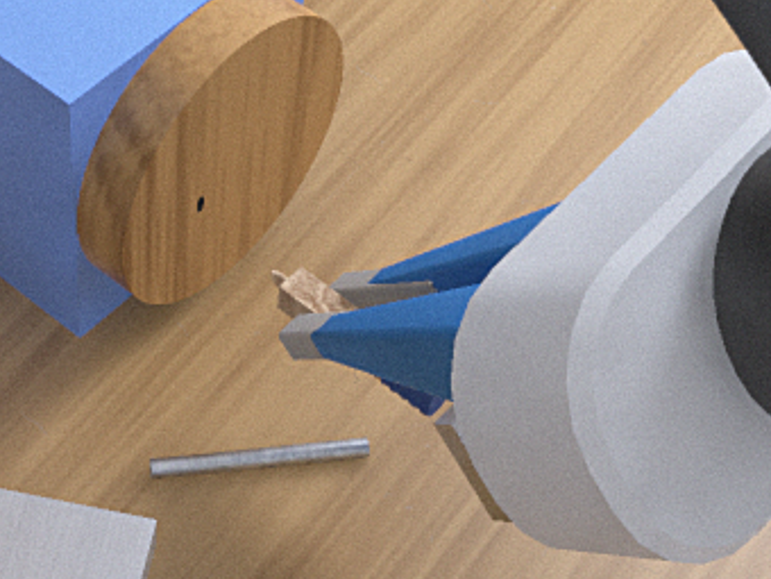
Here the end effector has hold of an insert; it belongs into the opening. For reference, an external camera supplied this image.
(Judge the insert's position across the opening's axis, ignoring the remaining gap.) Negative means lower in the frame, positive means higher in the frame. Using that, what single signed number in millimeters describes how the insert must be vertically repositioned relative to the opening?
+3.8 mm
